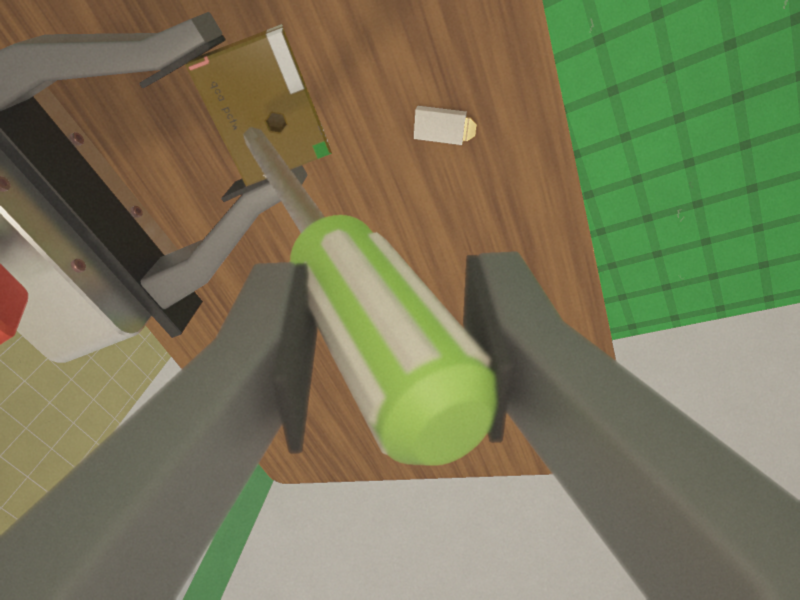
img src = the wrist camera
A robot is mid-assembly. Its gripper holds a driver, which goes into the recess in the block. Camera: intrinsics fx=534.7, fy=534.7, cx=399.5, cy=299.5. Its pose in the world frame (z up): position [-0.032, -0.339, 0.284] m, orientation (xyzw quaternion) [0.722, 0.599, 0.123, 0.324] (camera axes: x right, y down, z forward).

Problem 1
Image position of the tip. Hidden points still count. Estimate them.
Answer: [253, 136]
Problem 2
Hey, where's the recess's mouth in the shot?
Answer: [276, 123]
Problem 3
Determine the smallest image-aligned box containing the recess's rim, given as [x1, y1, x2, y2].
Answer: [266, 113, 286, 132]
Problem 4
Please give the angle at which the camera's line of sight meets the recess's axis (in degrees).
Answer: 12
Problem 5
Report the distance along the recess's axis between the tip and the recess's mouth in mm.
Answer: Hard to tell from nearly end-on: about 2 to 21 mm. A side view would settle it.
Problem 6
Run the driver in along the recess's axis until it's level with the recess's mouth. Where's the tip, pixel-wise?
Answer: [254, 127]
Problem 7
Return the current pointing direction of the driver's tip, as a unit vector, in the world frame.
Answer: [-0.10, -0.59, -0.80]
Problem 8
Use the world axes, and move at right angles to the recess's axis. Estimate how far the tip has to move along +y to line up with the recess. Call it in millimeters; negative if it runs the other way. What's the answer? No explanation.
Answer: 6.2
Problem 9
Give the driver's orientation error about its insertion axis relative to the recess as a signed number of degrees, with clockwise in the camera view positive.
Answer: 11°
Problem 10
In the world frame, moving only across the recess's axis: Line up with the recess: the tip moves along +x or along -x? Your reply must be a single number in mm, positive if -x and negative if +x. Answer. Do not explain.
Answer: -0.8
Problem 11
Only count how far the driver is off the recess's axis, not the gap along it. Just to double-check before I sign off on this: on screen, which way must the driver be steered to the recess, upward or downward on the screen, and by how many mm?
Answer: Upward, 1.1 mm
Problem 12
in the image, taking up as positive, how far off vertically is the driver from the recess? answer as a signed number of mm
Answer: -1.1 mm
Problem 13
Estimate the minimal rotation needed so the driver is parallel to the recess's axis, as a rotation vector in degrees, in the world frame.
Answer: [11, -7, 4]
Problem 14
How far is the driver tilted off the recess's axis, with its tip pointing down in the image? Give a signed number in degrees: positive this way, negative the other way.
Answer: -4
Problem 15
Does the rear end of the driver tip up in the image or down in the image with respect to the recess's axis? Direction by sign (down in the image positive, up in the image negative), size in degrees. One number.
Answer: 4
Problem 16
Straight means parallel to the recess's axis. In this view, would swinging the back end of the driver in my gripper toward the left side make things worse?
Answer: No
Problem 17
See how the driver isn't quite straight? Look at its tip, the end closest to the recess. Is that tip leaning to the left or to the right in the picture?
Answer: Left
